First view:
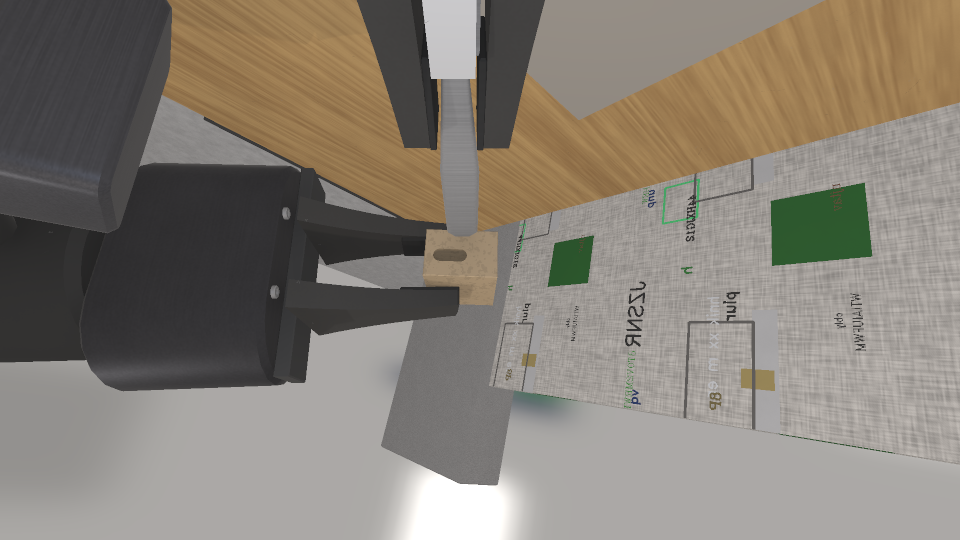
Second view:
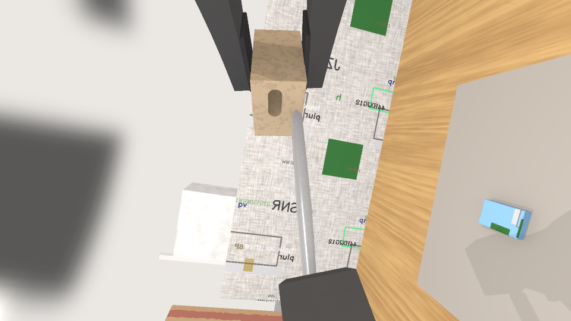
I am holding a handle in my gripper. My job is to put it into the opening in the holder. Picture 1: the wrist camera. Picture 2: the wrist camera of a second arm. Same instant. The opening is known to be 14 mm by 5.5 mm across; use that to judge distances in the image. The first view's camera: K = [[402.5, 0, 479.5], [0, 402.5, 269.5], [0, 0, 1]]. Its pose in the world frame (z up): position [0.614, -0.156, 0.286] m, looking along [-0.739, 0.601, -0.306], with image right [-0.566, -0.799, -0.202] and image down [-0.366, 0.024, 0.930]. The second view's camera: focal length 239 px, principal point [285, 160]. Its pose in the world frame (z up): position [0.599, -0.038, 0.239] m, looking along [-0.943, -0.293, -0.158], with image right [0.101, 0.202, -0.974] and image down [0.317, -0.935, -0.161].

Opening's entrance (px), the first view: [450, 255]
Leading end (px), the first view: [462, 233]
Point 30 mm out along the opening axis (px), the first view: [445, 219]
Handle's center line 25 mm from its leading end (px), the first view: [461, 202]
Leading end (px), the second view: [296, 116]
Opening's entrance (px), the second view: [274, 103]
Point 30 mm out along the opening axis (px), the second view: [275, 164]
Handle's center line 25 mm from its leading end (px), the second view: [300, 165]
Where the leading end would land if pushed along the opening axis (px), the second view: [295, 113]
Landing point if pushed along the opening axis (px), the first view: [462, 236]
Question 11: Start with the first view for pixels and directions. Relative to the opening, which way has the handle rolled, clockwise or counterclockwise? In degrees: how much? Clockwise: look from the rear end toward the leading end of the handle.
Counterclockwise, 3°
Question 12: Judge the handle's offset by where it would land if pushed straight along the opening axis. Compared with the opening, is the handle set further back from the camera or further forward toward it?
Further back
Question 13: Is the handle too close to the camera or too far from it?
Too far
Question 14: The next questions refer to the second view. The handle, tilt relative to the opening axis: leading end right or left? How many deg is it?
0°
